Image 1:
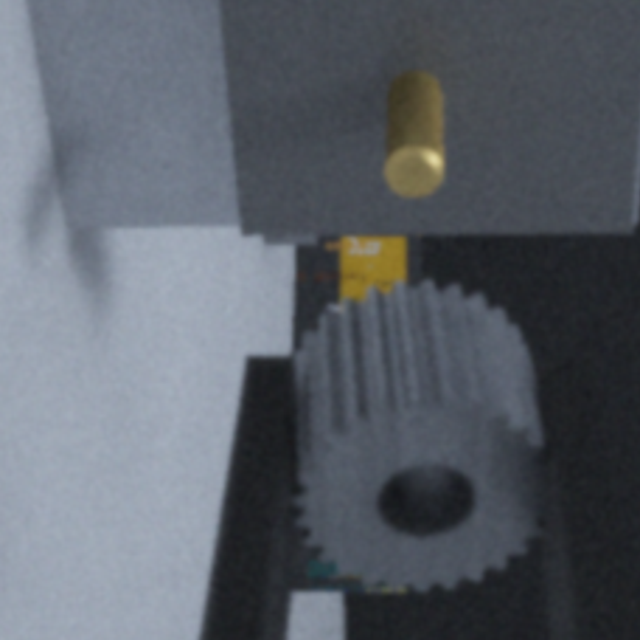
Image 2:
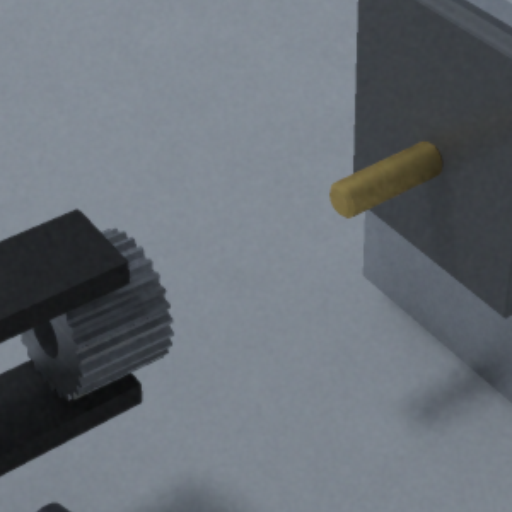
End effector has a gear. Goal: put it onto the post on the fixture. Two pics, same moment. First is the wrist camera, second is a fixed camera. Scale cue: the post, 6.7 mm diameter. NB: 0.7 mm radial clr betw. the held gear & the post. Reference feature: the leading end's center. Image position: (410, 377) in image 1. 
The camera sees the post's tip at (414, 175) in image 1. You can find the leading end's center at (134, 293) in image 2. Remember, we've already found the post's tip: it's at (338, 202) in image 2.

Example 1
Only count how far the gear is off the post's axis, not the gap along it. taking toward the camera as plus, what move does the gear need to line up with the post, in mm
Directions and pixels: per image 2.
+1.0 mm
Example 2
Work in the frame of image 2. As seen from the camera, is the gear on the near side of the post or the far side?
far
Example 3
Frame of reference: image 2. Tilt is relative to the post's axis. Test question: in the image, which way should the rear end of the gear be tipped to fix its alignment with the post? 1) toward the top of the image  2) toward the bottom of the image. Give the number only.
2
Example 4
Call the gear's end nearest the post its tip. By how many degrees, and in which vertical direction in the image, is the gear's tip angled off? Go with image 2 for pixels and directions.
2° down
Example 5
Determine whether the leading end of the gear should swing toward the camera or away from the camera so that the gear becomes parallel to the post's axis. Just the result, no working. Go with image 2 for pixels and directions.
toward
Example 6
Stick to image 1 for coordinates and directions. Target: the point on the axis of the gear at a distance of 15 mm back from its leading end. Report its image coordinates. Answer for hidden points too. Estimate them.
(425, 494)
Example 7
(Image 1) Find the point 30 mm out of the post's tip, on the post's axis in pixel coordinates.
(413, 330)
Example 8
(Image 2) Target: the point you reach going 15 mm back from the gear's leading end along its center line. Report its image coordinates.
(48, 330)
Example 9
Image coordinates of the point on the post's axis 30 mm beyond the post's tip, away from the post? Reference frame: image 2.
(188, 273)
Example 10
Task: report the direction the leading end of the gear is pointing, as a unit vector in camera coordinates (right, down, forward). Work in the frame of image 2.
[0.77, -0.30, 0.56]
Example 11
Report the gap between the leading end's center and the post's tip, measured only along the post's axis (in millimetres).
39.1 mm
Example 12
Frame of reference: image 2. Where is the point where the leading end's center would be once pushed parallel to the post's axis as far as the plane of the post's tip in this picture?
(333, 199)
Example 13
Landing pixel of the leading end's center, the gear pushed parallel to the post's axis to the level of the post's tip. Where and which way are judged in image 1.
(412, 165)
